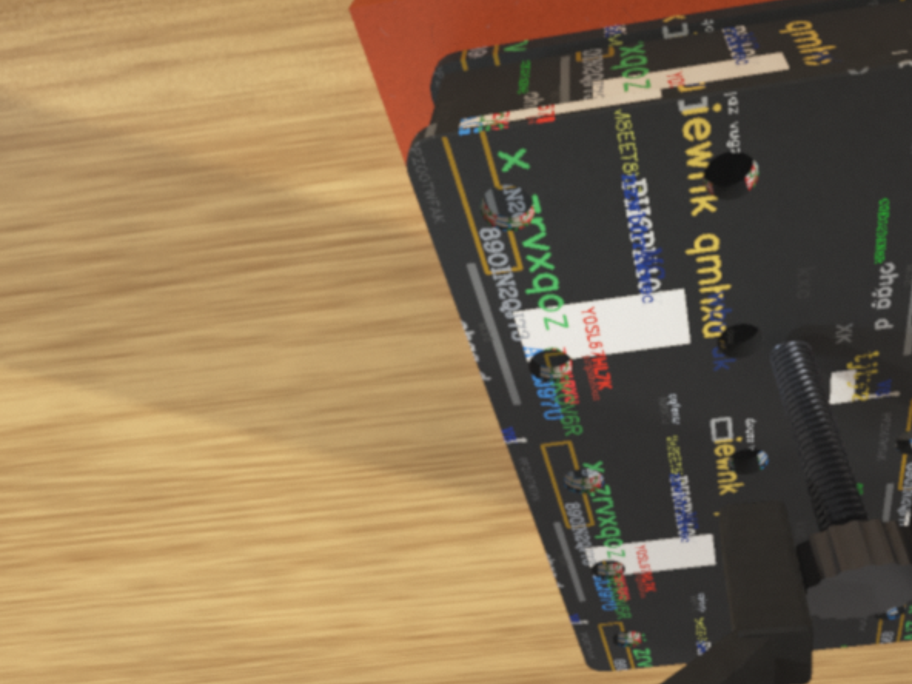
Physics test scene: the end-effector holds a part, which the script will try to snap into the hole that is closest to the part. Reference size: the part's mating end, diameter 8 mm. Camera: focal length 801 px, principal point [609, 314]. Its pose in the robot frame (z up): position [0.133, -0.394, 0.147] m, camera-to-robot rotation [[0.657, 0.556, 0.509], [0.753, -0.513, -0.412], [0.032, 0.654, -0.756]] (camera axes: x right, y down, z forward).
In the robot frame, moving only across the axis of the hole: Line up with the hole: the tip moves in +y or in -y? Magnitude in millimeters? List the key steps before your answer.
Move right ≈ -8.3 mm, along [0.40, 0.92, 0.00]
Move away from the camera ≈ -2.5 mm, along [0.92, -0.40, 0.00]
y: -8.3 × 0.92 + -2.5 × -0.4 = -6.6 mm
Answer: 6.6 mm -y
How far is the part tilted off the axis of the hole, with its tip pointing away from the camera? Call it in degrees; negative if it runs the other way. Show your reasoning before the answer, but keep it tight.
If it were straight, the part would be seen about 46° from end-on
It's seen about 53° from end-on
Its back end leans 53 - 46 = 7° away from the camera, so its tip points towards the camera
Answer: -7
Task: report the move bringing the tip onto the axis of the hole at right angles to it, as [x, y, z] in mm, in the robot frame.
[-5.6, -6.6, 0.0]
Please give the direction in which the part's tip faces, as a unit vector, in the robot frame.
[-0.12, 0.03, -0.99]
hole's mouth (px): [740, 341]
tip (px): [790, 352]
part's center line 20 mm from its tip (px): [818, 443]
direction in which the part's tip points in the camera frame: [-0.09, -0.73, 0.67]
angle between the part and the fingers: 12°
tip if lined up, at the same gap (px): [743, 353]
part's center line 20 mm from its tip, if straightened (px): [814, 435]
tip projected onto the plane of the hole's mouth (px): [786, 339]
